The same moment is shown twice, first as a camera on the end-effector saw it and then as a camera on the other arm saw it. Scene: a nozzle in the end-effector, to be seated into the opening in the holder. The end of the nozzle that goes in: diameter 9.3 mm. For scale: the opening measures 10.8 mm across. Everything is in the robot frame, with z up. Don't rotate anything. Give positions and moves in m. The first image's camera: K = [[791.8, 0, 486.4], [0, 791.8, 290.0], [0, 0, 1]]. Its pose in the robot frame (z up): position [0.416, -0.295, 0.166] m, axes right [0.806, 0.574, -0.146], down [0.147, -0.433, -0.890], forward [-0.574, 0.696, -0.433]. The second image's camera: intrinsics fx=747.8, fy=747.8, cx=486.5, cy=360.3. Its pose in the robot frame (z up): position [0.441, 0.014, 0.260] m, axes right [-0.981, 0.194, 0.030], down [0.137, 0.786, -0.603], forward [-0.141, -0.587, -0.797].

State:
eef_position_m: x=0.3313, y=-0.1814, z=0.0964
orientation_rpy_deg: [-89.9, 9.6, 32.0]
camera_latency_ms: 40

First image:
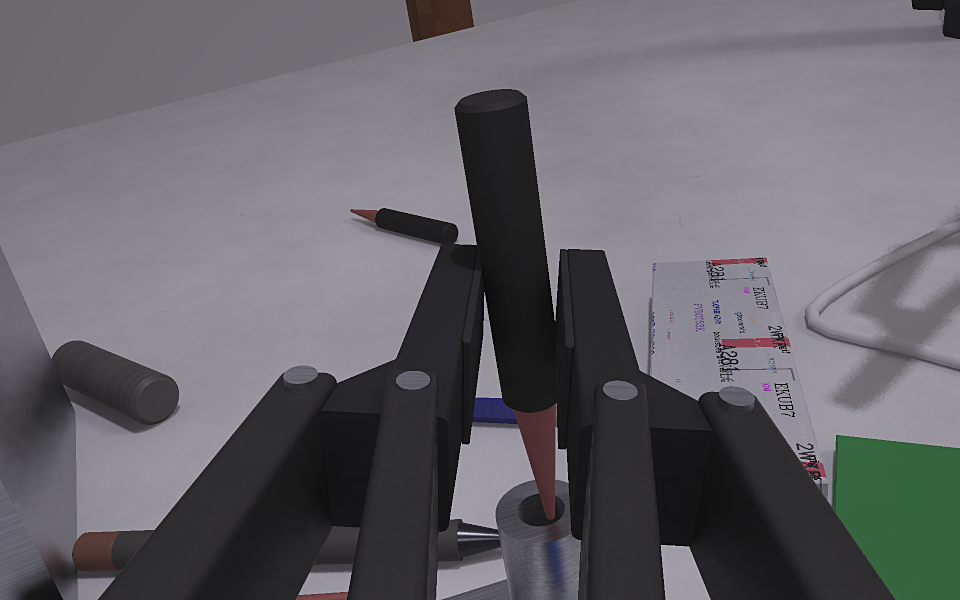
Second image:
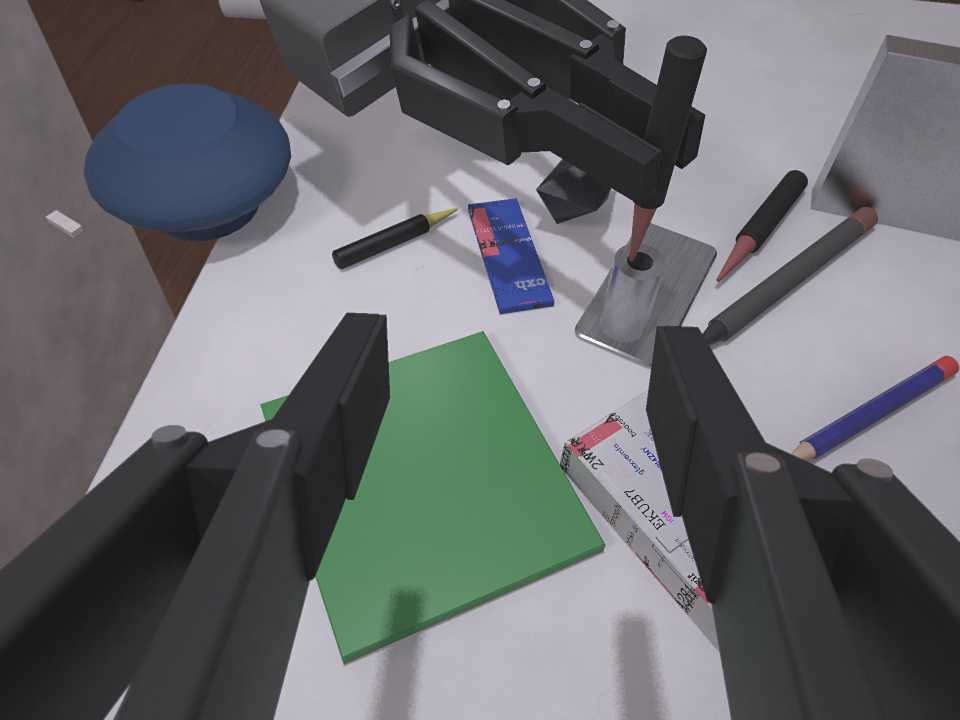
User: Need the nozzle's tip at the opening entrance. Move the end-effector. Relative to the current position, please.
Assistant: x=-0.0033, y=0.0012, z=-0.0001
